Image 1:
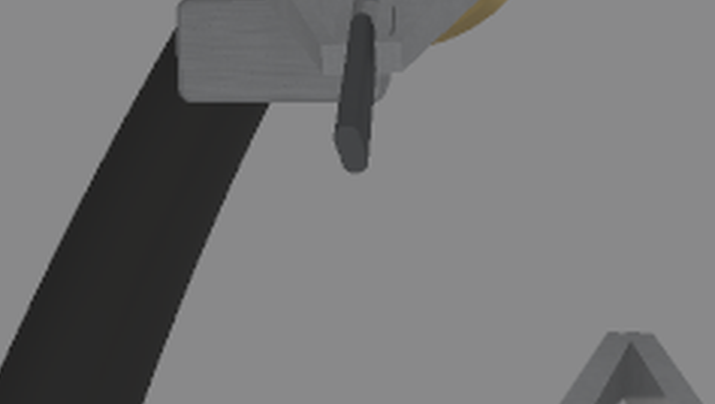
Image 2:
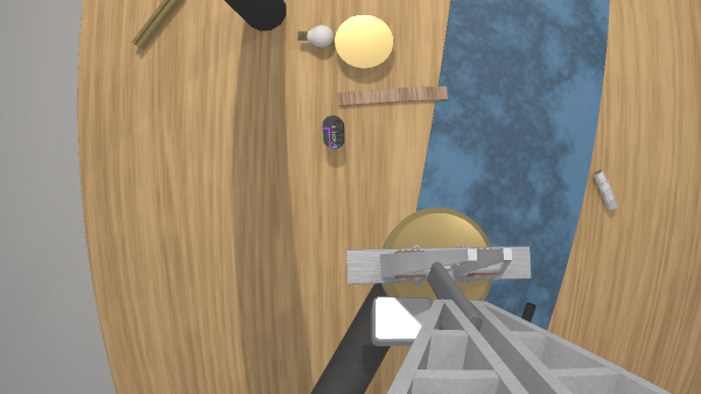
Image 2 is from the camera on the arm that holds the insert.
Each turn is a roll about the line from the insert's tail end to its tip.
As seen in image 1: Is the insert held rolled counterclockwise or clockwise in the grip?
counterclockwise
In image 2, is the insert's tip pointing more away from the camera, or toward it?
away
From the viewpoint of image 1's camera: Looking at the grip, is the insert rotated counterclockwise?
yes
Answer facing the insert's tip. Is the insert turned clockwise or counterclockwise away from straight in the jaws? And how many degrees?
13° counterclockwise
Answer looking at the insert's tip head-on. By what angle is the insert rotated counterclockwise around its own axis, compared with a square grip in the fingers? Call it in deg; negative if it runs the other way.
+13
